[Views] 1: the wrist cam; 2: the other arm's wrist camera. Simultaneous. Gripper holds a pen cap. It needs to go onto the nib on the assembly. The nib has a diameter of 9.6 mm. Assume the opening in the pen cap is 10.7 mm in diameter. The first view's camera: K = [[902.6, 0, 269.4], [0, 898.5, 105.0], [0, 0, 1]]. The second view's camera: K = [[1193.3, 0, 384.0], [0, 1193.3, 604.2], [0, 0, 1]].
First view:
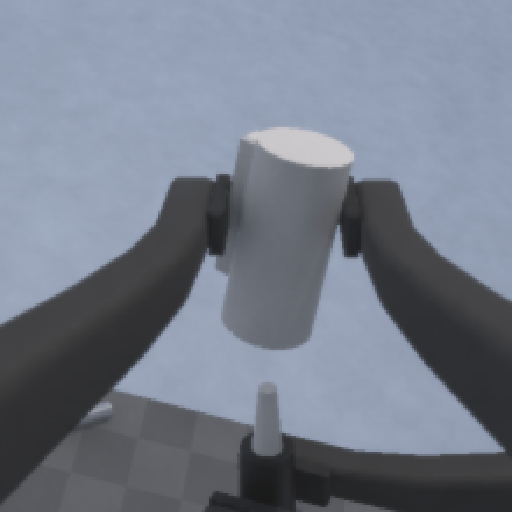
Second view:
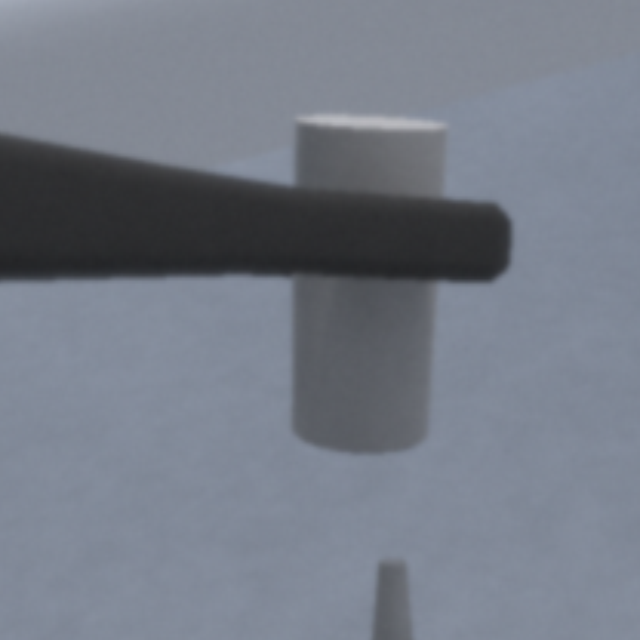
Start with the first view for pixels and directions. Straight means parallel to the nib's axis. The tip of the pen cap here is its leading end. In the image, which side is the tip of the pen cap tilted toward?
Left

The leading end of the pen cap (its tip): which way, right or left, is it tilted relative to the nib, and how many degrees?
Left, 10.7°

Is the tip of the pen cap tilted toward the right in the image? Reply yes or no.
no

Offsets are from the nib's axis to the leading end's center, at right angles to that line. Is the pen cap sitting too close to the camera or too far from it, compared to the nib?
Too close
